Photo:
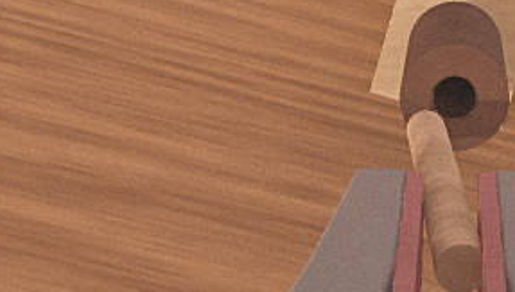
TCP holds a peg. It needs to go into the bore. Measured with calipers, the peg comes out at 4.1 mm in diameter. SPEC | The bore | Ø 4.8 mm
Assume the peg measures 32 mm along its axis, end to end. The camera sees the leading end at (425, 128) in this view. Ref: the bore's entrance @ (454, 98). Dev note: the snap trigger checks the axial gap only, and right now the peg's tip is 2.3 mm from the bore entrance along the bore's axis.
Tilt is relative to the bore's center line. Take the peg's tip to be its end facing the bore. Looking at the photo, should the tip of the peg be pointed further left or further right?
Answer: It should be pointed further right.
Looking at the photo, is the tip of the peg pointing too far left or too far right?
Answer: It's pointing too far left.
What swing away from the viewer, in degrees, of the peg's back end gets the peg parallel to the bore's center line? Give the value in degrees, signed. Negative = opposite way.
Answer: 1
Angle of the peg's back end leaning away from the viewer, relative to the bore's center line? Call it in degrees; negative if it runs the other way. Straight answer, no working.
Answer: -1
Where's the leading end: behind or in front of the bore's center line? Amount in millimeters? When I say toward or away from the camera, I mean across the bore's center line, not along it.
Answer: behind, 3 mm
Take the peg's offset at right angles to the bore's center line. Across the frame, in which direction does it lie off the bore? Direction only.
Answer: left
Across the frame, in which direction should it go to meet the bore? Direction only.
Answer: right
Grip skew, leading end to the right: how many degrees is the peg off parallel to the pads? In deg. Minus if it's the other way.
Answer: -7
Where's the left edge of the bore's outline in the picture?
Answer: (432, 97)
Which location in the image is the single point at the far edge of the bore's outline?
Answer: (453, 119)
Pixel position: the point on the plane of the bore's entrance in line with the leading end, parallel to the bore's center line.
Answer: (426, 121)
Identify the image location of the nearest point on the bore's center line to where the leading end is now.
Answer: (454, 105)
